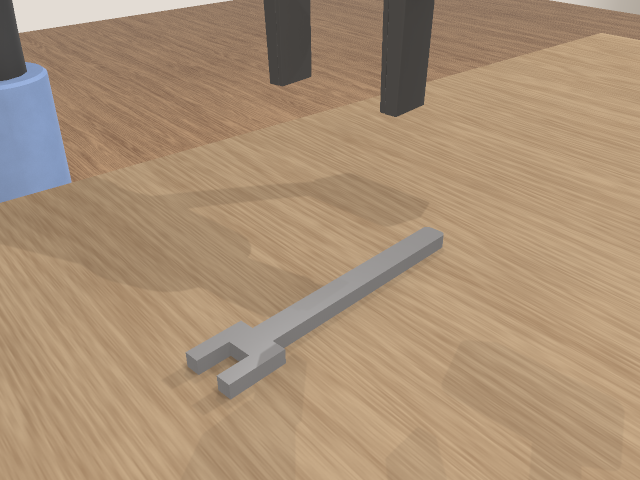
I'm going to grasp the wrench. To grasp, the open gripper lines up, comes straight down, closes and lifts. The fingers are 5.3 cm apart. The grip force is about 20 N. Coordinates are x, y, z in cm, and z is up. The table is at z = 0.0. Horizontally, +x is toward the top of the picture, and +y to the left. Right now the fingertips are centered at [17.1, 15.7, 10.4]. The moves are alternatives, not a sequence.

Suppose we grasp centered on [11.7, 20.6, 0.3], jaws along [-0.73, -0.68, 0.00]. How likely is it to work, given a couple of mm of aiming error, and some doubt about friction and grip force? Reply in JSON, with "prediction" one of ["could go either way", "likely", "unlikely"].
{"prediction": "likely"}

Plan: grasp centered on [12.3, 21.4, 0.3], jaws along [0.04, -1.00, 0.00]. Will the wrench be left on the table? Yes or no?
Yes

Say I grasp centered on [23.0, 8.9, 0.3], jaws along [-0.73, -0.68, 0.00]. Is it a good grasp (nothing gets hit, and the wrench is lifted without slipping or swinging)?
No.

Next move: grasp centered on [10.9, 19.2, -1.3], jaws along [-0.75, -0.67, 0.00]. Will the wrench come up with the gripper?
No.

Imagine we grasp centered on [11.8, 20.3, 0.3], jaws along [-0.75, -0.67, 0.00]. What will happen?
It's held firmly, and lifts cleanly.
